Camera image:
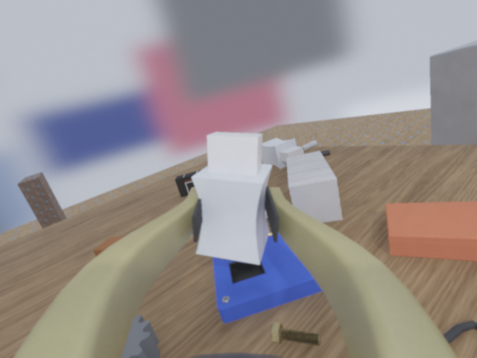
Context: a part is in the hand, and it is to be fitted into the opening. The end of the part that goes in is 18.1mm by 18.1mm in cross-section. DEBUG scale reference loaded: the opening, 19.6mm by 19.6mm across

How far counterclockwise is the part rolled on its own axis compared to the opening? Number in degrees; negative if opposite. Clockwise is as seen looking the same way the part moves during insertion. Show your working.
Across its tip, its midline runs from (222, 250) to (248, 254)
Matched to the opening, that would run from (221, 253) to (248, 251)
So it's rolled about 24° clockwise
Final answer: -24

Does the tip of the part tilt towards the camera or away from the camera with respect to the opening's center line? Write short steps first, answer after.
If it were straight, the part would be seen about 57° from end-on
It's seen about 55° from end-on
Its rear end leans 57 - 55 = 2° towards the camera, so its tip points away from the camera
Final answer: away

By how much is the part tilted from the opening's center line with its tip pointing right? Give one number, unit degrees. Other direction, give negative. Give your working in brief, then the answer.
Tip at (235, 252)
50 mm back along its center line: (235, 176)
If it were straight, that would be at (212, 179)
The difference has a component of 22.3 px right
At about 1.77 px/mm, that's 22.3 / 1.77 = 12.6 mm
Its rear end leans asin(12.6 / 50) = 15° that way, so its tip points left
Final answer: -15

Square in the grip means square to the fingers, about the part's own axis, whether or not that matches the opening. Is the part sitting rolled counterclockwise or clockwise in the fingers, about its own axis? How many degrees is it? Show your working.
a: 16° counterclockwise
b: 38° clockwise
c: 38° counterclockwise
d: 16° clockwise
Across its tip, its midline runs from (222, 250) to (248, 254)
Square in the fingers, that would run from (221, 252) to (249, 252)
So it's rolled about 16° clockwise
Final answer: d
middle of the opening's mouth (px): (246, 267)
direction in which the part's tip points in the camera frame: [0.00, 0.95, 0.32]
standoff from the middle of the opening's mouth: 13.0 mm
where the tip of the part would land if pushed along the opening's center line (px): (240, 269)
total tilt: 15°
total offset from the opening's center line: 3.6 mm
